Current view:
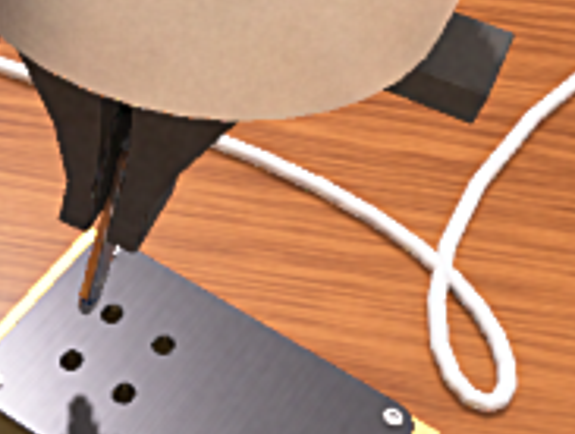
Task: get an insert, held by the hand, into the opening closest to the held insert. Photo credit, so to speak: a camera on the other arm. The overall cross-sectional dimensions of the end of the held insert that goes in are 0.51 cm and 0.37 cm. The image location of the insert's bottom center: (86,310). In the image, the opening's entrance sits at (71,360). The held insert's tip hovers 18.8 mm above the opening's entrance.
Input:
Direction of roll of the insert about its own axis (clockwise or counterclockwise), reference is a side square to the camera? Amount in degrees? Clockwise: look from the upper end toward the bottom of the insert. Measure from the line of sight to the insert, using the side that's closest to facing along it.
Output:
Can't tell exactly from this view: somewhere between 32 degrees clockwise and 8 degrees counterclockwise. A closer look or another angle would help.
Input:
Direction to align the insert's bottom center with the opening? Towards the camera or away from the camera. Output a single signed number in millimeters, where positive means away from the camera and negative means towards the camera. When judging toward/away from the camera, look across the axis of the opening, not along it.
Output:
0
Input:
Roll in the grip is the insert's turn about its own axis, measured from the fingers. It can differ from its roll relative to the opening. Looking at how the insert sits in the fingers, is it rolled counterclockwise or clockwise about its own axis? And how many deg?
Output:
Hard to tell from this view: somewhere between 31 degrees clockwise and 9 degrees counterclockwise. A closer look or another angle would help.
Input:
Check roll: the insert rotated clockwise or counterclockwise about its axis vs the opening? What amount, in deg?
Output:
Can't tell exactly from this view: somewhere between 29 degrees clockwise and 11 degrees counterclockwise. A closer look or another angle would help.
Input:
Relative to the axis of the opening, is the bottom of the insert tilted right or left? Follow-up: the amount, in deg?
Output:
0 degrees
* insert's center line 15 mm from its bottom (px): (99,265)
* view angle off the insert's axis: 39 degrees
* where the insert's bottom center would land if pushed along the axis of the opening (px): (71,361)
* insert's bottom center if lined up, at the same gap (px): (86,309)
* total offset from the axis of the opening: 0 mm
